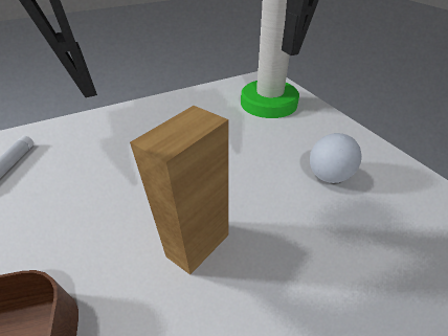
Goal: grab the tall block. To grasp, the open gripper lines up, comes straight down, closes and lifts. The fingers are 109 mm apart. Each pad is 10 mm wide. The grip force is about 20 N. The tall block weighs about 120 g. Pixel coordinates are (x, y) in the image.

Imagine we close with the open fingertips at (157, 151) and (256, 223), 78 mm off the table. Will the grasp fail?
No.
